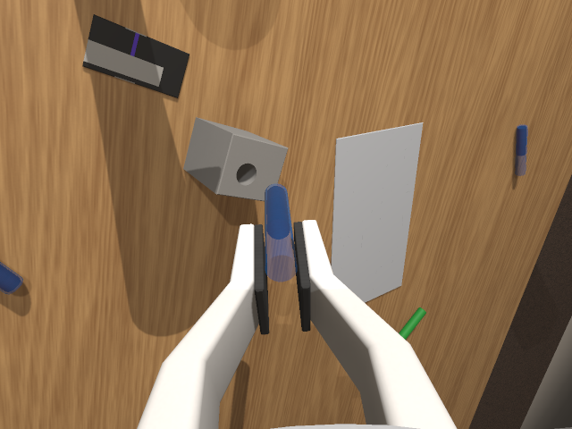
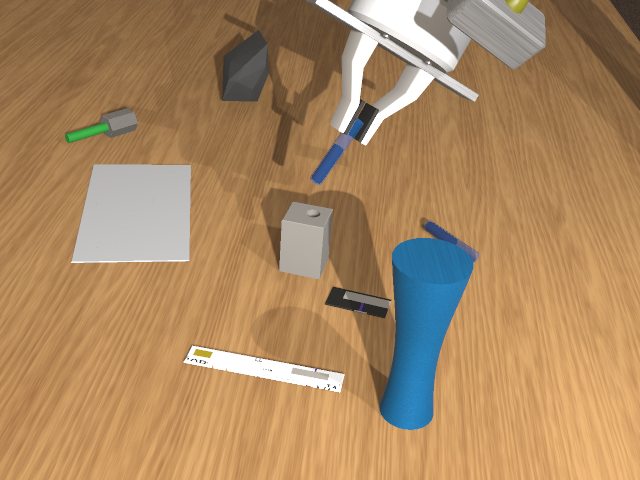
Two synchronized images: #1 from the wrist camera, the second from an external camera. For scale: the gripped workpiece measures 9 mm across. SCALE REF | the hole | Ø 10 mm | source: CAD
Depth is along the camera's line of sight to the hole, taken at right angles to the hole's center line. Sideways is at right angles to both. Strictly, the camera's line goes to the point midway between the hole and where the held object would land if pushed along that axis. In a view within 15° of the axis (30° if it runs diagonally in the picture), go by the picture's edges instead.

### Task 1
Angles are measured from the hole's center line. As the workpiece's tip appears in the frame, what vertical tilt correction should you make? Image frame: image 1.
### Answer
Tip tilted down
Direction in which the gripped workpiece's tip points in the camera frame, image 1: [-0.05, -0.46, 0.89]

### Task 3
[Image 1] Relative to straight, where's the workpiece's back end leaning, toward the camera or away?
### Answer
It's leaning toward the camera.

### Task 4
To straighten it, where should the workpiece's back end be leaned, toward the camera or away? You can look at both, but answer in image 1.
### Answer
It should be leaned away from the camera.
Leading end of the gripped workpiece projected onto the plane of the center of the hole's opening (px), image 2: (312, 212)
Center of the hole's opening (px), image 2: (313, 213)
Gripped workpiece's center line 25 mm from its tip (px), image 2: (335, 151)
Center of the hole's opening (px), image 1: (246, 174)
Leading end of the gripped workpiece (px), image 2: (315, 181)
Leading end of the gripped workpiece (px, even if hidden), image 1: (275, 193)
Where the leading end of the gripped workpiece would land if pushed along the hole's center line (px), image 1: (246, 175)
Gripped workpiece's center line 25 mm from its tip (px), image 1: (278, 223)
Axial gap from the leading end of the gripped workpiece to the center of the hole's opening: 25 mm

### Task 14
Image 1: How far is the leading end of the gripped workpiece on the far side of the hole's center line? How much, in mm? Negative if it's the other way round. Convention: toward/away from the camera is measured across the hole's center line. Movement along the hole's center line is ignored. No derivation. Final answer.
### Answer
0
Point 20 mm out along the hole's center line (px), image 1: (269, 188)
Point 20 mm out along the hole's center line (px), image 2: (314, 188)
